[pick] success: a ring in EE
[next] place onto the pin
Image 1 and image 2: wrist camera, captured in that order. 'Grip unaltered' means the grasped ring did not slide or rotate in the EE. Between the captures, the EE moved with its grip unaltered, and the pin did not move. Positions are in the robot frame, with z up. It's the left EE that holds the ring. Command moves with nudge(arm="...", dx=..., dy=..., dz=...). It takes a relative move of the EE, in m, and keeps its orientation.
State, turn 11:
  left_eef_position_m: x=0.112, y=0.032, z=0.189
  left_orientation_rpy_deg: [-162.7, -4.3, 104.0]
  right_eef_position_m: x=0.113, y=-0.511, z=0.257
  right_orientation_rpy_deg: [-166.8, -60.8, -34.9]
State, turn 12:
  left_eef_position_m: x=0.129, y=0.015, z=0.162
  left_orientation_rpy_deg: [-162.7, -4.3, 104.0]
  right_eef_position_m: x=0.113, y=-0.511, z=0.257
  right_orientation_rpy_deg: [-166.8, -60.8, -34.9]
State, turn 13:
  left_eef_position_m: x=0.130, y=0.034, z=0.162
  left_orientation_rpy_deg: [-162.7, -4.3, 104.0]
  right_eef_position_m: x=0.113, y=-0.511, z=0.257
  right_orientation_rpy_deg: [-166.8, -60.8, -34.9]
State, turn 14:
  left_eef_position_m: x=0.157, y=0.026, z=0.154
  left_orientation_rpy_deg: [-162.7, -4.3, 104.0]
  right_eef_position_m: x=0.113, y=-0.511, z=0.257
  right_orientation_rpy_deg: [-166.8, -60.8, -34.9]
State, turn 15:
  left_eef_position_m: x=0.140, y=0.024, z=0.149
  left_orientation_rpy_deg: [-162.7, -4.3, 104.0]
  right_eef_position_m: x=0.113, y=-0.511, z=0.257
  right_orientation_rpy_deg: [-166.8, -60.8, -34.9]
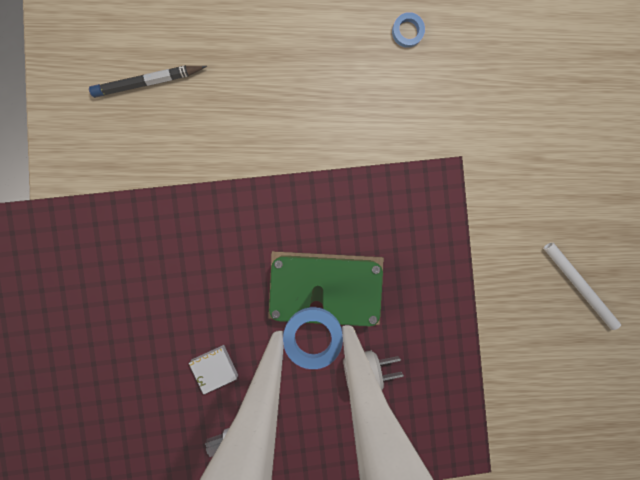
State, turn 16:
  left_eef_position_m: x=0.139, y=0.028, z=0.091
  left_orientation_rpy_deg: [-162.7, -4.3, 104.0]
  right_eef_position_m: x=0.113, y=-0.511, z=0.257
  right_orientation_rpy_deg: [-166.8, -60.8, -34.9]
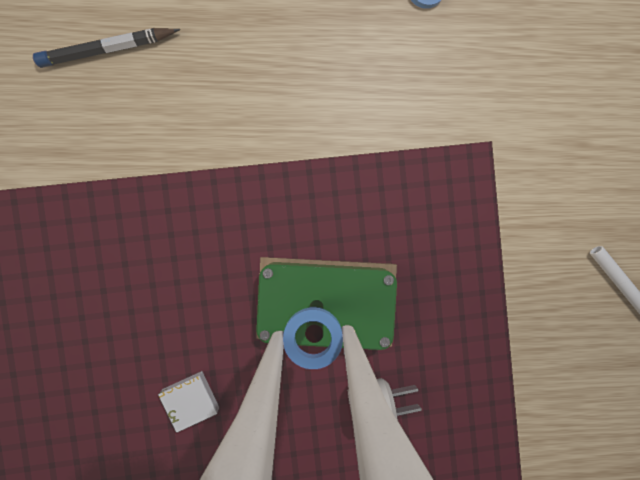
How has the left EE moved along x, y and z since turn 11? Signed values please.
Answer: x=0.027, y=-0.004, z=-0.098
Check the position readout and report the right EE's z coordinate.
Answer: 0.257
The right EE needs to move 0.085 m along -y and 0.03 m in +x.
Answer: nudge(arm="right", dx=0.030, dy=-0.085, dz=0.000)
